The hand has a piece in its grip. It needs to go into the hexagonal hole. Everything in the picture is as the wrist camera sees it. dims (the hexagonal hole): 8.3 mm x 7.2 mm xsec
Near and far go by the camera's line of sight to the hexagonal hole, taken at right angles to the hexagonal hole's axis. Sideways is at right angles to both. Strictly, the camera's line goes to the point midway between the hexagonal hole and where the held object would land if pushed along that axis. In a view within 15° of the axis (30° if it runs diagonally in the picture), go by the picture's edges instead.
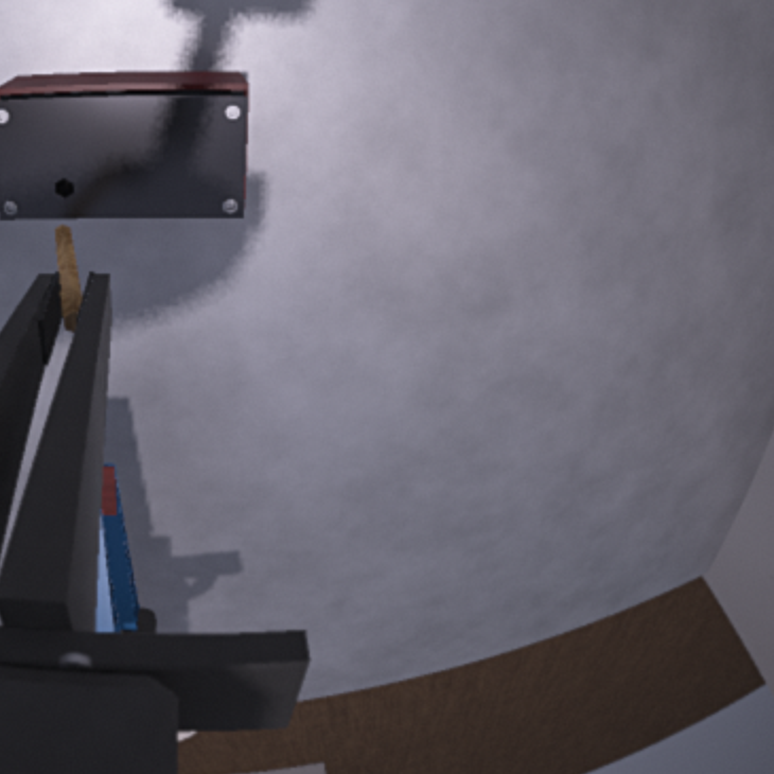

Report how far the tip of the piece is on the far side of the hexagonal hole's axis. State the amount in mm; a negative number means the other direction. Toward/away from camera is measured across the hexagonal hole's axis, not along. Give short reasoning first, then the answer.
Tip at (62, 232), hexagonal hole at (64, 188)
Gap along the axis ≈ 8.9 mm
Pushed straight in, it lands at (66, 224)
Its miss has a component of 31.3 px away from the camera
Scale that way ≈ 2.4 px/mm
Offset = 31.3 / 2.4 = 13.0 mm
=> +13.0

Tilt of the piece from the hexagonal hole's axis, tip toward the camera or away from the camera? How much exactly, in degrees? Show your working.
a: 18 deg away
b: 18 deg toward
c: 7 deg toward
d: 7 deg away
Tip at (62, 232)
50 mm back along its center line: (70, 288)
If it were straight, that would be at (36, 293)
The difference has a component of 16.7 px toward the camera
At about 2.84 px/mm, that's 16.7 / 2.84 = 5.9 mm
Its rear end leans asin(5.9 / 50) = 7° that way, so its tip points away from the camera
=> d

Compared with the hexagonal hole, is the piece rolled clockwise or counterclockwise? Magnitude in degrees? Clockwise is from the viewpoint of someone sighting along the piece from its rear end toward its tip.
Unclear from this view: probably between 15 deg clockwise and 14 deg counterclockwise. A closer look or another angle would help.

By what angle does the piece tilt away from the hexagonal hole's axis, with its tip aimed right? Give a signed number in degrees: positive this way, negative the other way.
-10

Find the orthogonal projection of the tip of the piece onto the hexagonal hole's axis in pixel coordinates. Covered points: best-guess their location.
(60, 195)
